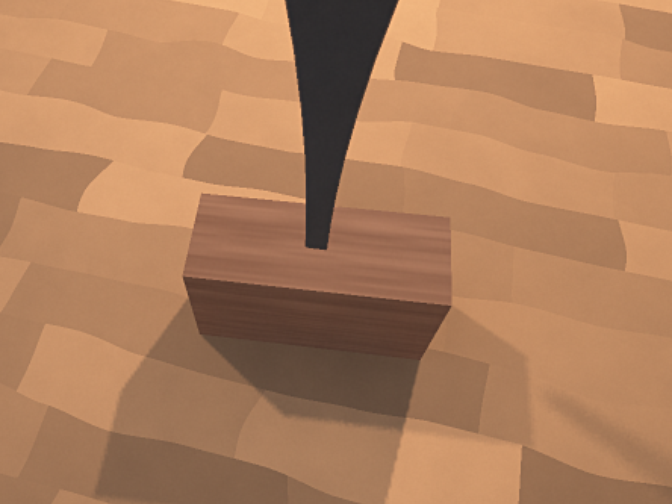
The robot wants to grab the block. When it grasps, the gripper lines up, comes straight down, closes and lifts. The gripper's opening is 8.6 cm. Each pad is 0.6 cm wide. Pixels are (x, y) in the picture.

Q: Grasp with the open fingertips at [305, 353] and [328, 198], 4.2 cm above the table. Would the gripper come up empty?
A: No
